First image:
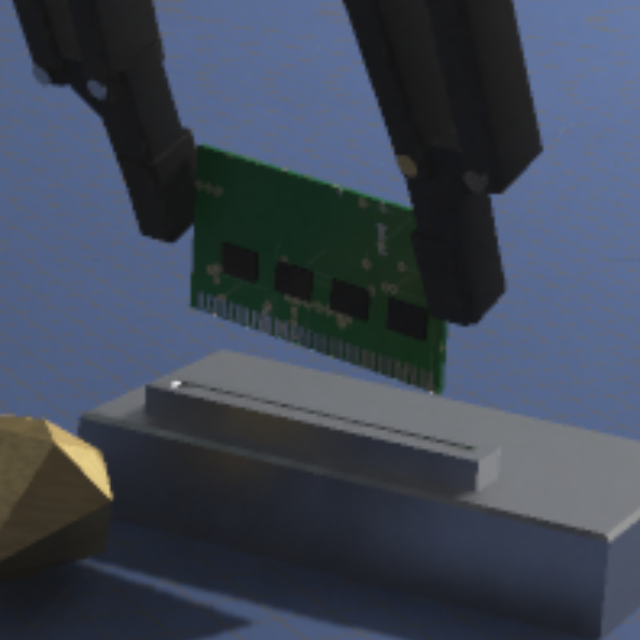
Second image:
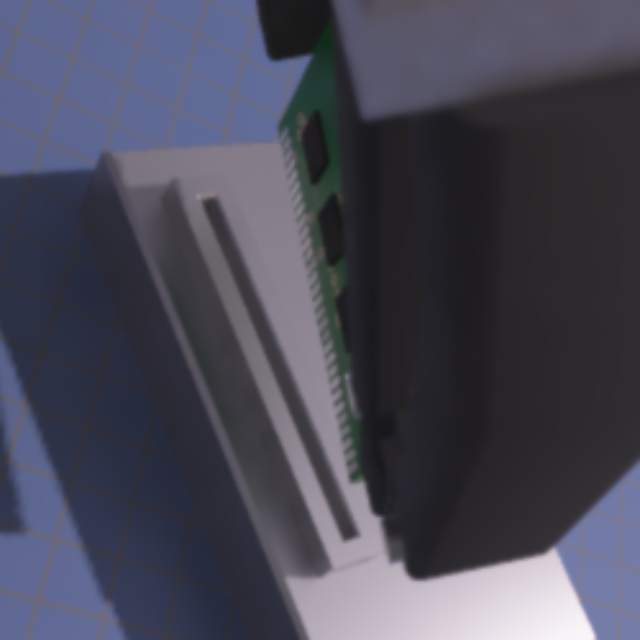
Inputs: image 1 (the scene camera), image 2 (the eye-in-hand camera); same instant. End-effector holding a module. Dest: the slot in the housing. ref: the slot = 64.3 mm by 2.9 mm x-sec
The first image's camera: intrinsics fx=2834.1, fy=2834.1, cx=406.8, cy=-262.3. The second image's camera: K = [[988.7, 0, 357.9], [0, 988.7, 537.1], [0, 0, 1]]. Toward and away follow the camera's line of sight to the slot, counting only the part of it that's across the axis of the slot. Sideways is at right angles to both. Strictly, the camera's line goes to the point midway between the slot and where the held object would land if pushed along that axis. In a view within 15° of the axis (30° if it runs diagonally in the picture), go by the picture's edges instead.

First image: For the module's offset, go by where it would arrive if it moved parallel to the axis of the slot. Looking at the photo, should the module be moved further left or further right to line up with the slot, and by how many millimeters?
Further right, 2.6 mm
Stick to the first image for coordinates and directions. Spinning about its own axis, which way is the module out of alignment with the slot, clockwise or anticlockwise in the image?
It's out clockwise.
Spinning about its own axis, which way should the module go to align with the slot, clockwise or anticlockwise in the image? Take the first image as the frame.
It should go anticlockwise.
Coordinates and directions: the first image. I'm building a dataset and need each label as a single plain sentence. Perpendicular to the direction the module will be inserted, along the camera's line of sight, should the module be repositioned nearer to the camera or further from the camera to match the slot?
It should be repositioned nearer to the camera.
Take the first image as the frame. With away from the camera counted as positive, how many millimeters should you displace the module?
-5.9 mm
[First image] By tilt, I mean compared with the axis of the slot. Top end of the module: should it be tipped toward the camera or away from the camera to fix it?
away
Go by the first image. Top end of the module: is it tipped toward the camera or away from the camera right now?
toward
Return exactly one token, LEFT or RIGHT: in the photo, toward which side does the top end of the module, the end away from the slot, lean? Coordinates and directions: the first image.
LEFT
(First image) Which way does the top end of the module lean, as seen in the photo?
Left
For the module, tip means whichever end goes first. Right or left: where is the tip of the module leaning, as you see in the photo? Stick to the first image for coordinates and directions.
right
